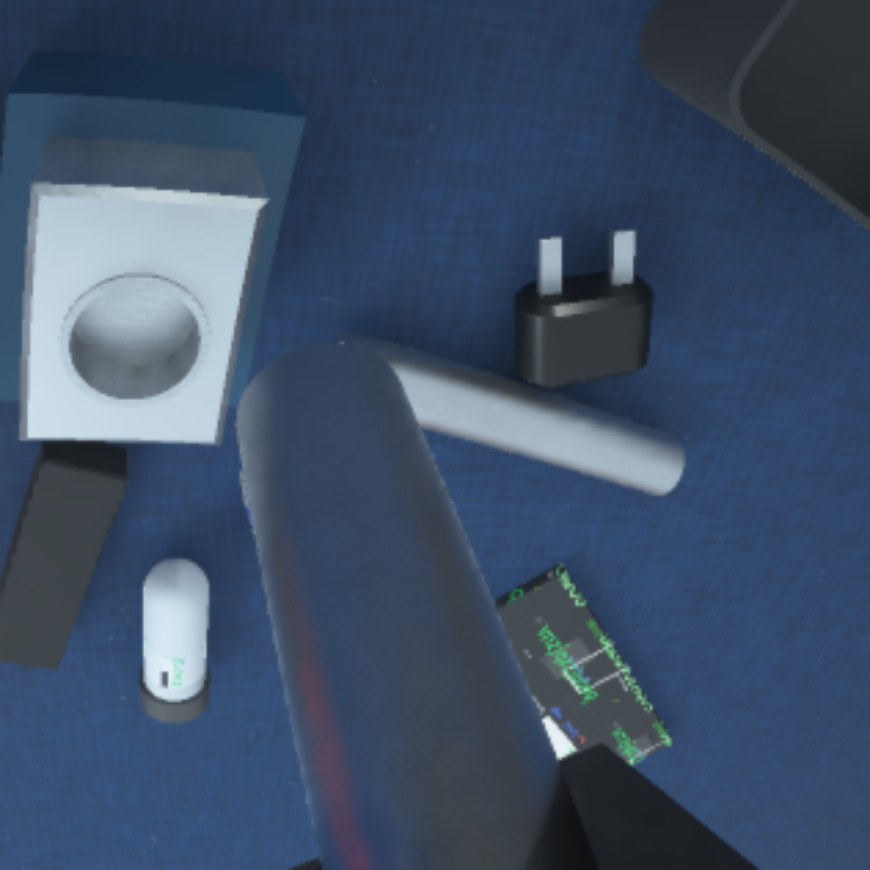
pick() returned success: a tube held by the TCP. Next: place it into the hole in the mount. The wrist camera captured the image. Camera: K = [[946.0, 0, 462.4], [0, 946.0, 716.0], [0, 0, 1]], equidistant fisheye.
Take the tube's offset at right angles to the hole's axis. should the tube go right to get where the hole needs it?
no

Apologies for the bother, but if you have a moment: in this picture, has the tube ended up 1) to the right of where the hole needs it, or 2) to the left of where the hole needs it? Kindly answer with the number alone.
1

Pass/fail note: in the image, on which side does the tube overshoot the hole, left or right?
Right

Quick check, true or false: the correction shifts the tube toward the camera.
False
